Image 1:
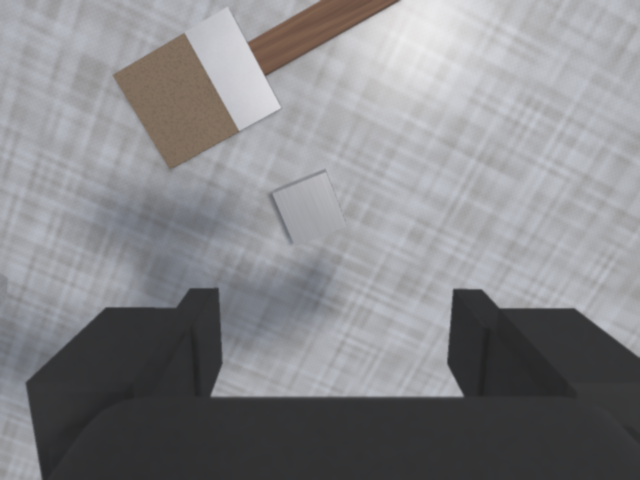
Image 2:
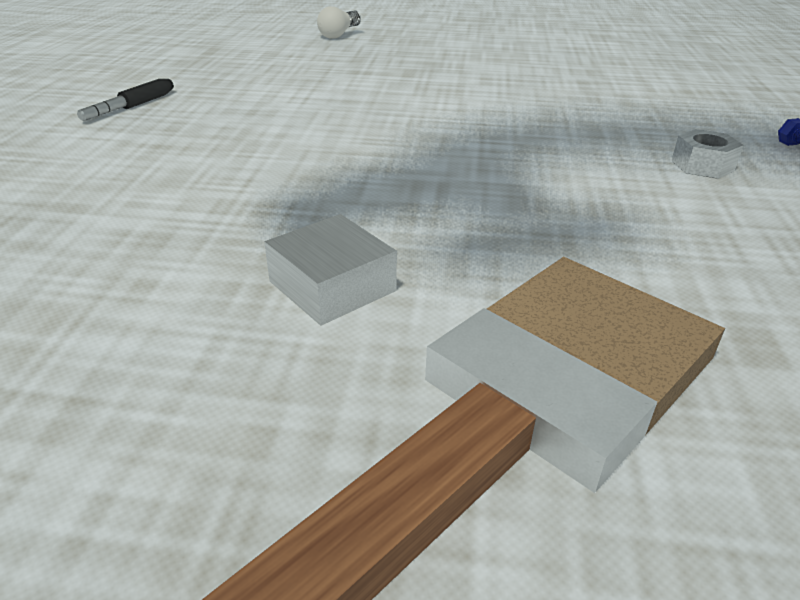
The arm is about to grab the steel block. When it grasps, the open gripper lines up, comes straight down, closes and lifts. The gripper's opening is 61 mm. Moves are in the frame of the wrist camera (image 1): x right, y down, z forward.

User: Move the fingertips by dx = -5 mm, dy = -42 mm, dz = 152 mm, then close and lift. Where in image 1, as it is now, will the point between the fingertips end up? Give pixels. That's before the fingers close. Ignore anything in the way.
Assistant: (318, 206)

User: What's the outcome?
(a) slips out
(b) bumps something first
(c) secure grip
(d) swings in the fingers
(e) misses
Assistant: c

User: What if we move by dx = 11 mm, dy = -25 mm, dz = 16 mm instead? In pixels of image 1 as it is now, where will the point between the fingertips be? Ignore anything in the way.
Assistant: (370, 233)

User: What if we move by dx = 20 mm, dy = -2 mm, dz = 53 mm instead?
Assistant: (383, 295)
